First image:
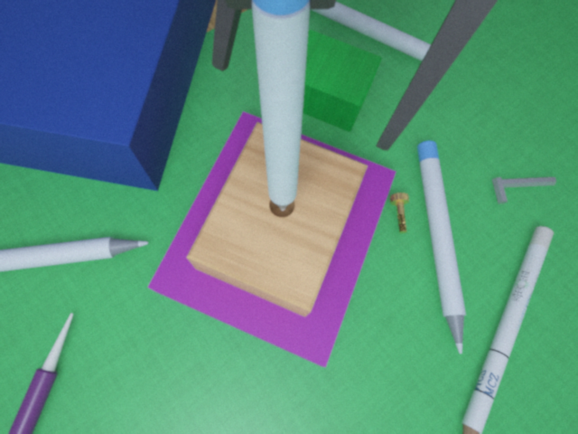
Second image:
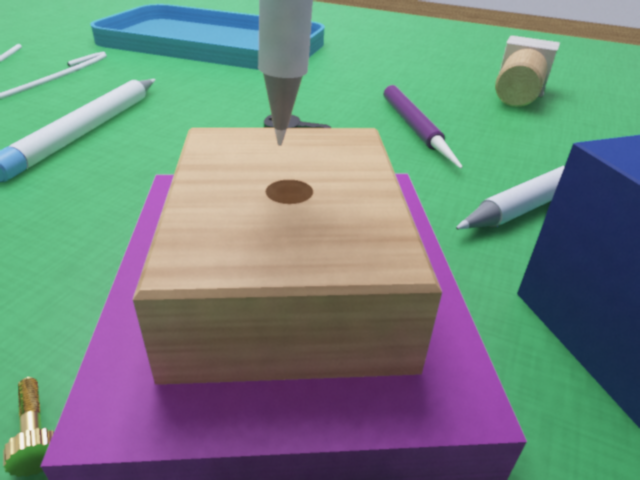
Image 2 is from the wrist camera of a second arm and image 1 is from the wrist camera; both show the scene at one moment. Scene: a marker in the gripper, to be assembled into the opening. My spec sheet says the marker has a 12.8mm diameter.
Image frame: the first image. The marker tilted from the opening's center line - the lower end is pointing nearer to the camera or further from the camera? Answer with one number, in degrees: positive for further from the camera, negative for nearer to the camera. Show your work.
If it were straight, the marker would be seen about 20° from end-on
It's seen about 22° from end-on
Its back end leans 22 - 20 = 2° further from the camera, so its lower end points nearer to the camera
Final answer: -2
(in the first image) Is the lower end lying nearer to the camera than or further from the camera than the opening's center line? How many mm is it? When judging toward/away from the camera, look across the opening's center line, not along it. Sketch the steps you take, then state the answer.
The first image: lower end at (282, 209), opening at (282, 205)
The second image: lower end at (279, 144), opening at (289, 191)
Let g be the gap along the axis, d the offset away from the first image's camera, and s the offset to the right in the first image
s ≈ 0.7 mm
In the first image it looks -2.1 mm out along the axis: 0.35 g + 0.94 d = -2.1
In the second image it looks 13.1 mm out along the axis: 0.86 g - 0.49 d - 0.16 s = 13.1
Solving: g = 11.6 mm, d = -6.6 mm
Final answer: nearer, 6.6 mm
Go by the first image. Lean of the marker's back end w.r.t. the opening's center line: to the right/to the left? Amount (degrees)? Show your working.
Lower end at (282, 209)
50 mm back along its center line: (282, 161)
If it were straight, that would be at (288, 165)
The difference has a component of 6.1 px to the left
At about 2.59 px/mm, that's 6.1 / 2.59 = 2.4 mm
Its back end leans asin(2.4 / 50) = 3° that way, so its lower end points to the right
Final answer: left, 3 degrees
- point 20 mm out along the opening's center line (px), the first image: (283, 190)
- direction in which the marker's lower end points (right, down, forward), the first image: [0.00, 0.37, 0.93]
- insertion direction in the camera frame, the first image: [-0.04, 0.34, 0.94]
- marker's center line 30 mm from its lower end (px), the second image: (284, 34)
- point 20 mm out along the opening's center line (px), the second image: (289, 126)
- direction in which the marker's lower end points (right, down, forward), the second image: [-0.09, 0.80, 0.60]
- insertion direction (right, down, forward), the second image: [-0.04, 0.80, 0.60]
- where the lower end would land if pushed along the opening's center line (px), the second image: (280, 180)
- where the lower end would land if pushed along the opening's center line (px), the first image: (281, 217)
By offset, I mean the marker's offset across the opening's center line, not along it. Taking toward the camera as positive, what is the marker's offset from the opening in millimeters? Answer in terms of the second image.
-6.2 mm
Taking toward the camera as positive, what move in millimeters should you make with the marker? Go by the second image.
6.2 mm
